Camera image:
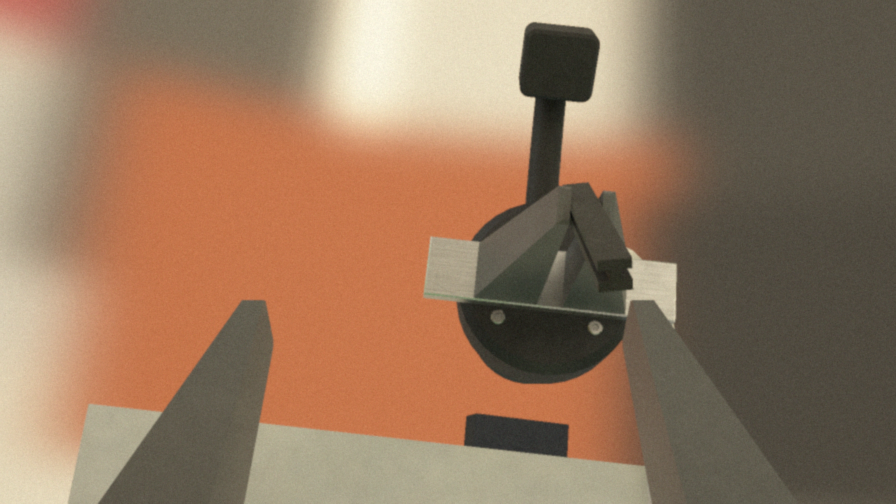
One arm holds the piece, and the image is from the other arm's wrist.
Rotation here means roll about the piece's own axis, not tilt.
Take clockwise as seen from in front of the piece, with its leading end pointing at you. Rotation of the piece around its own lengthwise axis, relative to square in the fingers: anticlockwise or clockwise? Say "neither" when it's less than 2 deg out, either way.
anticlockwise
